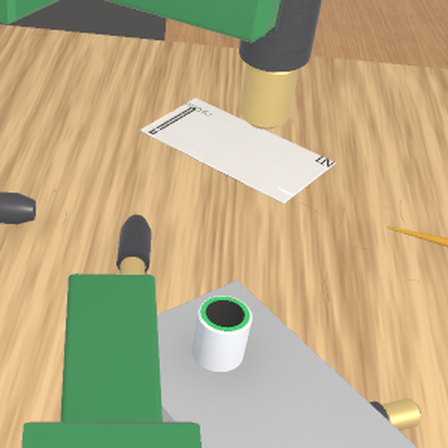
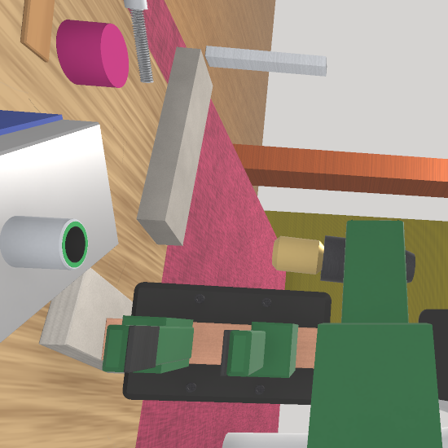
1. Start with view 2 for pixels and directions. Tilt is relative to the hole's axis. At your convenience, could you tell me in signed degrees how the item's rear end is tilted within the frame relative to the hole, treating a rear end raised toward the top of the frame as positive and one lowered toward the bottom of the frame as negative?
-3°
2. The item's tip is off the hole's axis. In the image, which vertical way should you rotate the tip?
Down
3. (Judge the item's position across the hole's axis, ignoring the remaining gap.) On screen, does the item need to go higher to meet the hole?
No
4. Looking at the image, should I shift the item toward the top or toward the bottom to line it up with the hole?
Shift it toward the bottom of the image.
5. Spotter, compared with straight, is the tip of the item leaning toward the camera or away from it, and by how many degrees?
Toward the camera, 4°
